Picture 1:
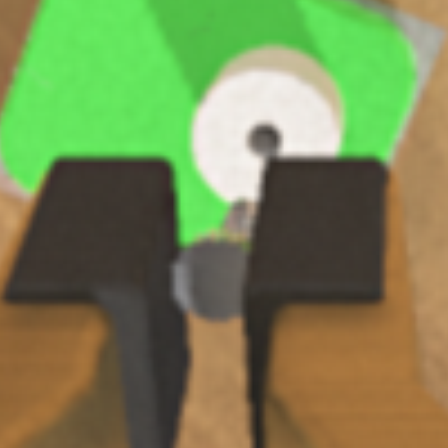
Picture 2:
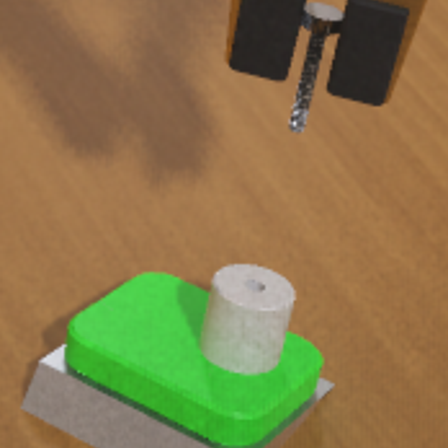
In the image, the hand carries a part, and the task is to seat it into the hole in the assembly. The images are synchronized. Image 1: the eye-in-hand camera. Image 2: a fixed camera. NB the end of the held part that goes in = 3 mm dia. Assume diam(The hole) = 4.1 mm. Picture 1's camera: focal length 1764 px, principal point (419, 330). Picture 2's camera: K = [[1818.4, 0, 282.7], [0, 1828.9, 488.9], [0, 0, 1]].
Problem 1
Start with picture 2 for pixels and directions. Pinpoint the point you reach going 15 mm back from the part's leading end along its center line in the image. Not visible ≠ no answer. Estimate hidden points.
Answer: (314, 52)
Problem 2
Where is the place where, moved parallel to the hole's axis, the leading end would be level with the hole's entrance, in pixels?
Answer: (259, 286)
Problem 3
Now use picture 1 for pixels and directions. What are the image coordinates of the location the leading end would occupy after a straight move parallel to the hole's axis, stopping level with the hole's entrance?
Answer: (272, 140)
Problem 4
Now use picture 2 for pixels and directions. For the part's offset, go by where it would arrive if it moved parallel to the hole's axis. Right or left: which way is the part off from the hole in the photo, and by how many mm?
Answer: Right, 0.9 mm
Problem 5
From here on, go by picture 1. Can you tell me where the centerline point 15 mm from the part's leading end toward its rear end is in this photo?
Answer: (226, 255)
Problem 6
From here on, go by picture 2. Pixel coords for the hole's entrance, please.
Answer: (254, 285)
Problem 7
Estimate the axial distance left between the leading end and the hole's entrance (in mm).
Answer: 33.1 mm
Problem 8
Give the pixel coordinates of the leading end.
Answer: (296, 129)
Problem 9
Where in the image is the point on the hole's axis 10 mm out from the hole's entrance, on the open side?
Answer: (265, 240)
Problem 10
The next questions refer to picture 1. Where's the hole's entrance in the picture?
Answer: (264, 140)
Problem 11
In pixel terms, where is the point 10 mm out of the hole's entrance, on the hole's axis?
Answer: (256, 159)
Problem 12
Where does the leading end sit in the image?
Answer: (243, 212)
